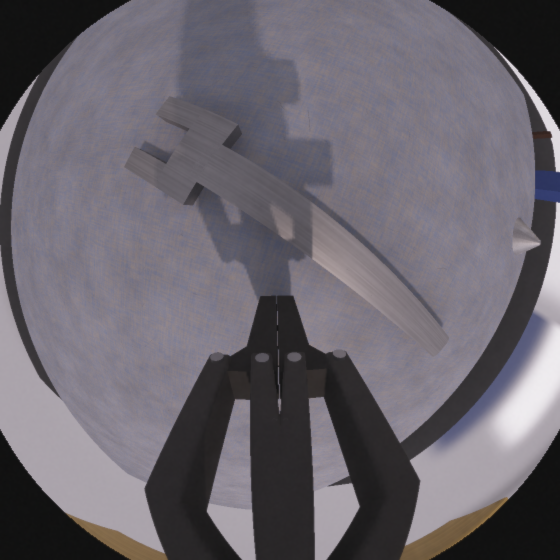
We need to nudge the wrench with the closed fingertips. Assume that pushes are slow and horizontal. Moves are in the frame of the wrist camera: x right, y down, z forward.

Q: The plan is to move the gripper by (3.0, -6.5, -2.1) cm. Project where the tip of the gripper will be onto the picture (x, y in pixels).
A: (331, 191)

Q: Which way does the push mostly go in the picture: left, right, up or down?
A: up

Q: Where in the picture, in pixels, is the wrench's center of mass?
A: (322, 239)

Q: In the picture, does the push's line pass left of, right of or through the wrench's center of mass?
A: Left of it

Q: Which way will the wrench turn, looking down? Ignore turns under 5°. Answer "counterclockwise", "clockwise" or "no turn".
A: clockwise
